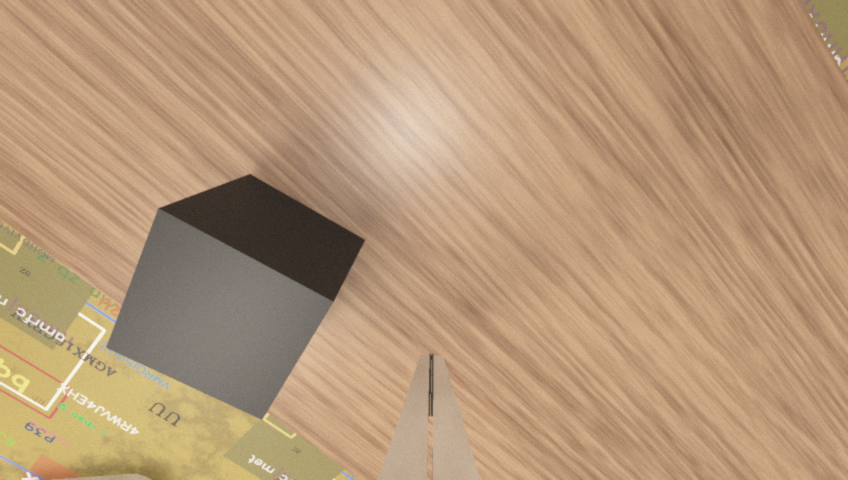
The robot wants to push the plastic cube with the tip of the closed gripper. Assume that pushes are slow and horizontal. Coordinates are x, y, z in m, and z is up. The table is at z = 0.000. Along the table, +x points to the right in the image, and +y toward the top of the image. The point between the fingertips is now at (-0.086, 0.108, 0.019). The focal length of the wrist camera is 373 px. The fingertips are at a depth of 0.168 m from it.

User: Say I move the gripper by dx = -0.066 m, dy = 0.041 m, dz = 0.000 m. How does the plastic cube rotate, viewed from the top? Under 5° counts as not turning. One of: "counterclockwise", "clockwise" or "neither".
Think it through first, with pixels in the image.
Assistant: The push goes from (431, 361) to (273, 277).
In the image, it goes mostly left.
The center of mass is at (255, 285). Projected to the push's height, it's at (265, 275).
The push's line passes through the center of mass.
Pushing left, through the center of mass, slides it with almost no turn.
Answer: neither
